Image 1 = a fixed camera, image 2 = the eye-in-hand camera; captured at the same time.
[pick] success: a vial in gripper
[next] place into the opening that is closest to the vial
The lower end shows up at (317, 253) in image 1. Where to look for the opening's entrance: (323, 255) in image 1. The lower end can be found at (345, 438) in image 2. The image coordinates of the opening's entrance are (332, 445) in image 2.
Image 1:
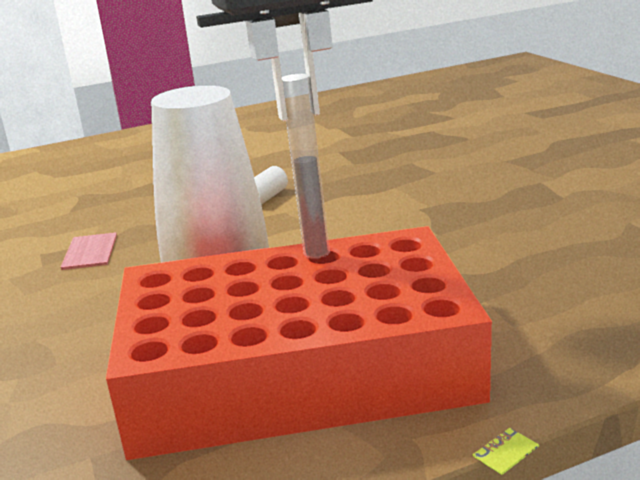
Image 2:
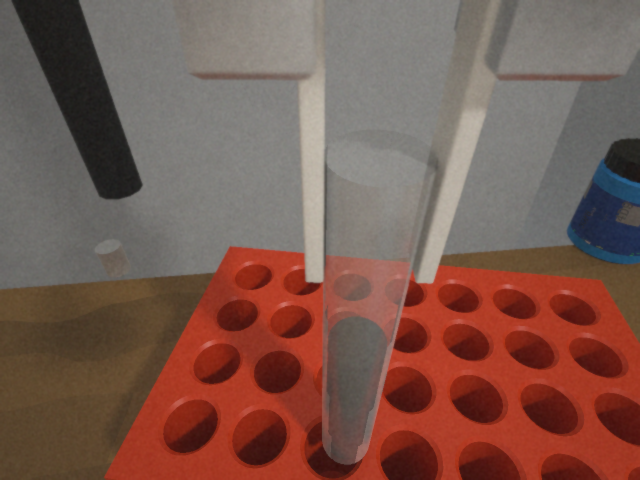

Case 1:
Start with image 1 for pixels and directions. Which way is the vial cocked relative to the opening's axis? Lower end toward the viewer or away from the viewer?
Toward
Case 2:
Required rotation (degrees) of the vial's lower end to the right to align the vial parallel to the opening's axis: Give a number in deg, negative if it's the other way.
-1.9
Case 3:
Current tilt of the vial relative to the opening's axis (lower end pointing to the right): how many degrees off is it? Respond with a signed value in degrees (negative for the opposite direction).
1.9
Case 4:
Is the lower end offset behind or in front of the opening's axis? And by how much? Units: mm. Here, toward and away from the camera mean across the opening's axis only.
2.2 mm in front
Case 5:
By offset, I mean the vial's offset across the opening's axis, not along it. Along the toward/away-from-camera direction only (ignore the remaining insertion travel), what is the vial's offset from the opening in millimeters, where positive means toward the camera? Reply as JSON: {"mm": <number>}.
{"mm": 2.2}
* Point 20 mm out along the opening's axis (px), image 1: (321, 227)
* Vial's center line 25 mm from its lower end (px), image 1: (312, 217)
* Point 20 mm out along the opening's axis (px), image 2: (332, 418)
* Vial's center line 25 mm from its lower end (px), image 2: (349, 408)
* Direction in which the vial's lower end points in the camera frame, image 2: [0.00, 0.74, 0.68]
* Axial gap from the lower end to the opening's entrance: 2.8 mm
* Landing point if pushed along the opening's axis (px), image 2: (345, 442)
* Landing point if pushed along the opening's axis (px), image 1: (317, 257)
